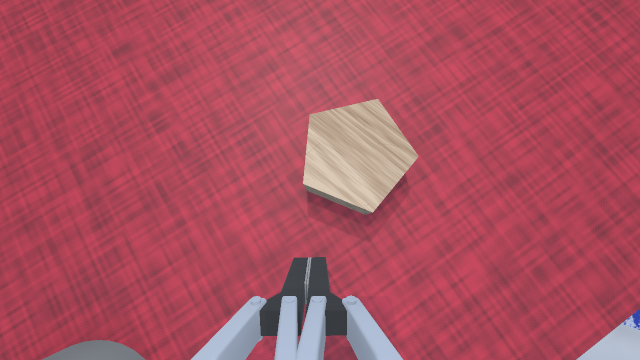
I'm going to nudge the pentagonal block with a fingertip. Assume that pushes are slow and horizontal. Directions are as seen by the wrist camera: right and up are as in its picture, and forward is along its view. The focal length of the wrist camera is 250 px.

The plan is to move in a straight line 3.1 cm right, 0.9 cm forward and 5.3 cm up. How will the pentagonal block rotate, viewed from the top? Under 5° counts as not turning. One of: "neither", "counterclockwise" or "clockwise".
counterclockwise

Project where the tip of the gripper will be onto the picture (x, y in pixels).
[356, 182]

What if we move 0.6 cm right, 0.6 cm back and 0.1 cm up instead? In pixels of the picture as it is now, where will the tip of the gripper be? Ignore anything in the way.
[319, 268]
